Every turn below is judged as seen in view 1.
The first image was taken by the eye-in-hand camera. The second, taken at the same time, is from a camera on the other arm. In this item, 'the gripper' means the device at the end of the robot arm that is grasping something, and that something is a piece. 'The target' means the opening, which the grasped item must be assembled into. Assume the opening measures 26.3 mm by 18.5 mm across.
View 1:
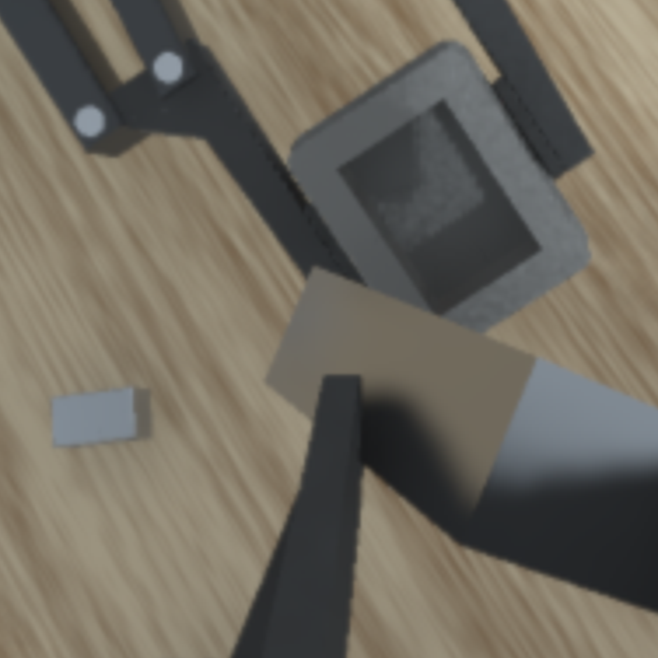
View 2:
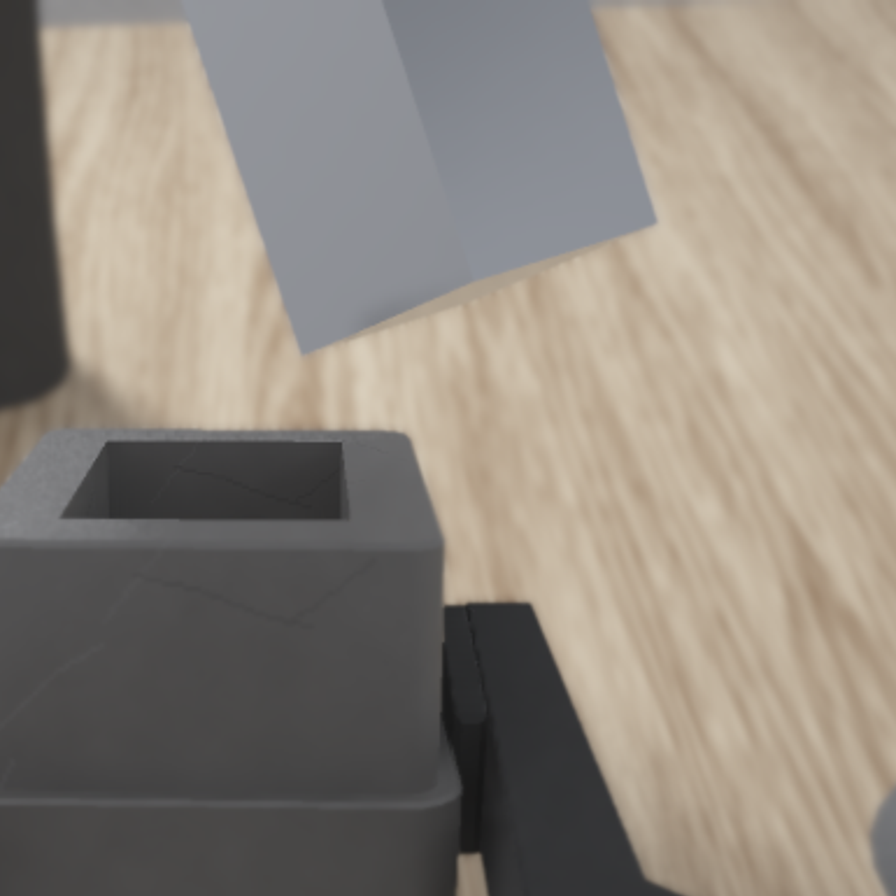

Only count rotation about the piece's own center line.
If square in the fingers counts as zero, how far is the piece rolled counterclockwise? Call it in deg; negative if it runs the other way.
-24
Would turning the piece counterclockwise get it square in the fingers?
Yes
